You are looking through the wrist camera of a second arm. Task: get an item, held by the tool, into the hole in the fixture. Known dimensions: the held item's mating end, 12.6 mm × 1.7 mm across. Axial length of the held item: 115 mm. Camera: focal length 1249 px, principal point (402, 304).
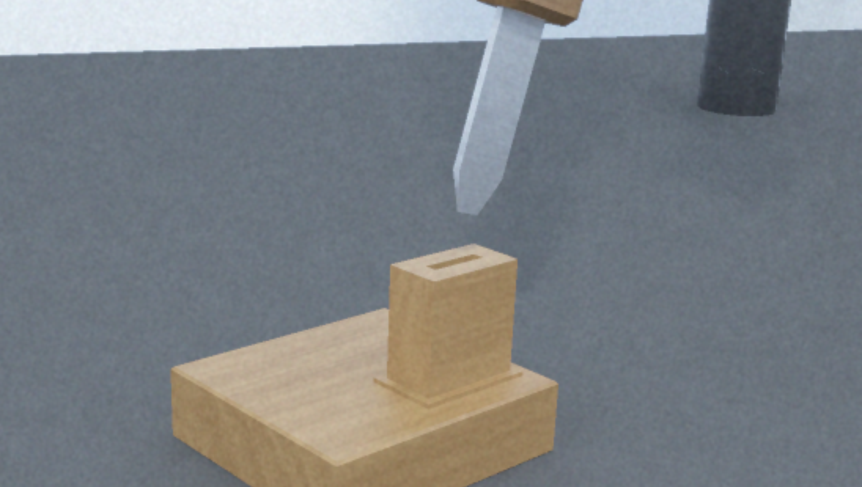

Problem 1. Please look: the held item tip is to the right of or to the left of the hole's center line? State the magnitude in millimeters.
Right, 2.1 mm
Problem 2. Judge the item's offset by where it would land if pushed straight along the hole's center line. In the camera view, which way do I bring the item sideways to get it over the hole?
To the left
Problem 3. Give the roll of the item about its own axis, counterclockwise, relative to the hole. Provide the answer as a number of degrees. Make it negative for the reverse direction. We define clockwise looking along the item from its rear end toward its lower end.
-1.3
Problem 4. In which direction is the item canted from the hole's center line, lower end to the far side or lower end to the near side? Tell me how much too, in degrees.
Near side, 10.4 degrees
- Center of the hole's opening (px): (454, 261)
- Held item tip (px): (467, 213)
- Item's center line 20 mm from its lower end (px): (493, 116)
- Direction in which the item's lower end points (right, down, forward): [-0.25, 0.95, 0.18]
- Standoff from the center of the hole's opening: 11.1 mm
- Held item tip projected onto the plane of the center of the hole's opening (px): (464, 265)
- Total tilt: 16.0 degrees
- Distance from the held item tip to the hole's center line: 2.8 mm
